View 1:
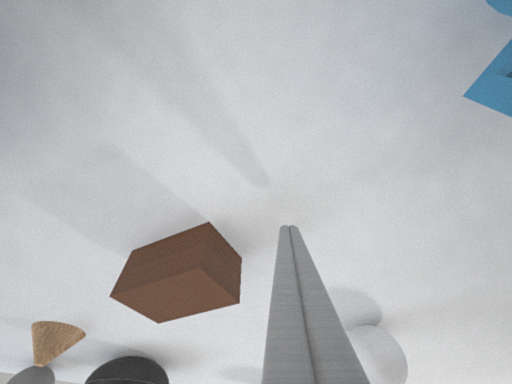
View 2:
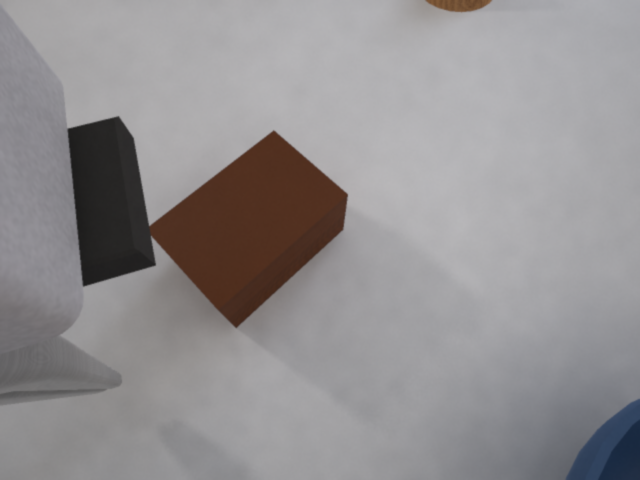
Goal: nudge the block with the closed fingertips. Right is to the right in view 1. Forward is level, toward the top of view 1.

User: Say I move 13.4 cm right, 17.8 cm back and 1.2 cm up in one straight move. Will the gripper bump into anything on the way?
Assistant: Yes.
